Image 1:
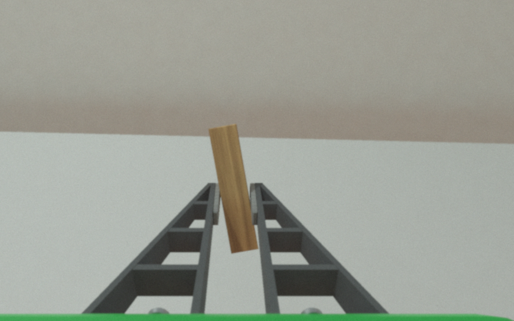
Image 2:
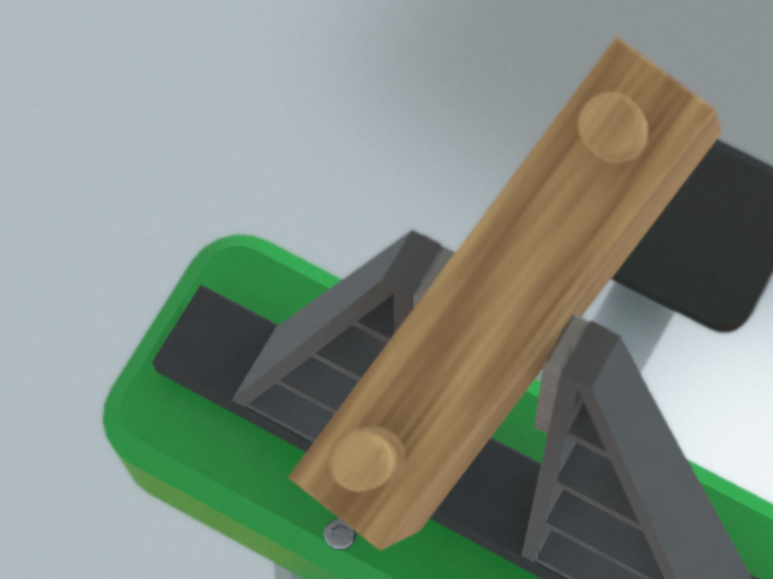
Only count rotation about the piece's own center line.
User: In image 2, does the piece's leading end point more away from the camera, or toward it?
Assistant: Toward

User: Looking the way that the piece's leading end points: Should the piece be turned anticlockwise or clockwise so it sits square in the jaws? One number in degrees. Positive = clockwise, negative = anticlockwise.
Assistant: 10
